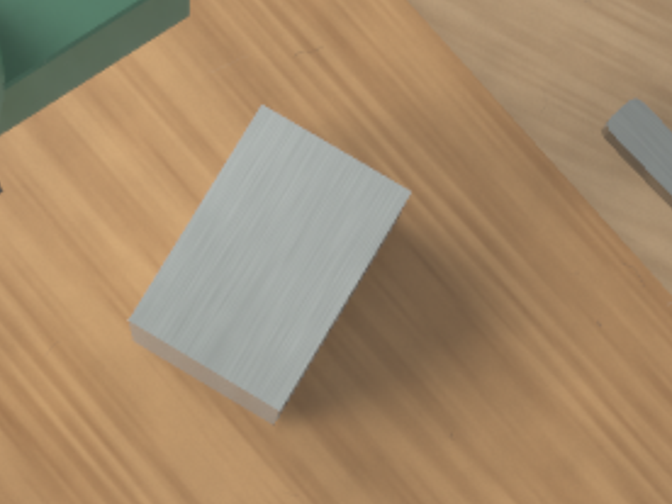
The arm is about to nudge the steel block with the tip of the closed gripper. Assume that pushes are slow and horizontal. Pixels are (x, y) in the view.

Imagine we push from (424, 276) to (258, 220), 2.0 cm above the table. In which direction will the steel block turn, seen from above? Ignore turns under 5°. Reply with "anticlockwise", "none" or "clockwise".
anticlockwise

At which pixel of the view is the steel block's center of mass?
(268, 268)

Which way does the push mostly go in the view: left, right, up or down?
left
